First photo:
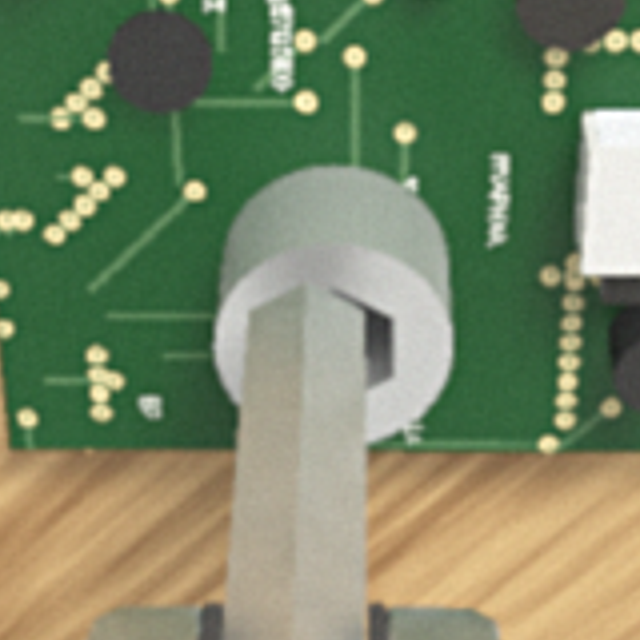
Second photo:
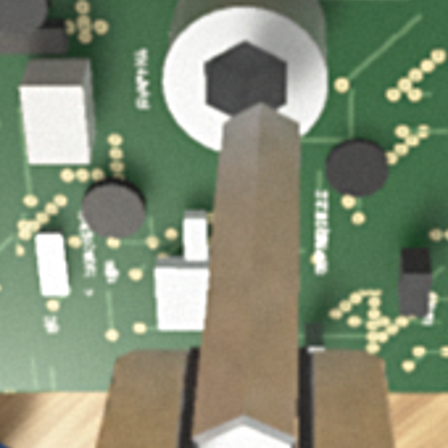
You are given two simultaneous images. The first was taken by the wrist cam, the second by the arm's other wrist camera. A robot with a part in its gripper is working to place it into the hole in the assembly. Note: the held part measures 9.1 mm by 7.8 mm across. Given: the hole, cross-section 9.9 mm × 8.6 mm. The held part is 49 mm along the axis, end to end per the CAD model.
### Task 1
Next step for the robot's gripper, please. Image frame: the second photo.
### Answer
Move the part 1.9 mm to the left and 3.7 mm nearer to the camera. Then slide it straight in.
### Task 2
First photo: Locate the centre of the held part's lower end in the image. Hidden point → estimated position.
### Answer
(307, 335)
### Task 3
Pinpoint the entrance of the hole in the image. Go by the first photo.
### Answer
(333, 348)
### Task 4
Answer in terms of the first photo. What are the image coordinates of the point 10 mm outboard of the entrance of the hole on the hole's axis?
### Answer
(331, 425)
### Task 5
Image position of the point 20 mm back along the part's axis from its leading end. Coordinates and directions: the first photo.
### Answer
(301, 500)
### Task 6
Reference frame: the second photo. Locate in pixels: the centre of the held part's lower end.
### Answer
(261, 139)
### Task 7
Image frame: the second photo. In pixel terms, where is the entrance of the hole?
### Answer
(245, 83)
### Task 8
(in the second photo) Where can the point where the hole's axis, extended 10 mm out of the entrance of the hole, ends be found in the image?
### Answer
(242, 131)
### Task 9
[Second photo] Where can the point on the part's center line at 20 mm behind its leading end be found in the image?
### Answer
(255, 250)
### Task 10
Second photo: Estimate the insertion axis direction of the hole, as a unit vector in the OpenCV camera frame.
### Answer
[0.02, -0.59, 0.80]
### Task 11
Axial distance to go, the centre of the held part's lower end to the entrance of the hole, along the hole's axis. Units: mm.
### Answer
4.7 mm
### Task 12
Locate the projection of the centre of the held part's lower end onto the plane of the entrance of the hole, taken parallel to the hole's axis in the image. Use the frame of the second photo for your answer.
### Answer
(262, 116)
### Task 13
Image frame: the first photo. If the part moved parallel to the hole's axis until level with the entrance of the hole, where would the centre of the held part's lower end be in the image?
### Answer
(308, 301)
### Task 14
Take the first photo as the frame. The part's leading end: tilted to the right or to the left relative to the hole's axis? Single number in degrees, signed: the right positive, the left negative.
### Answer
-0.3
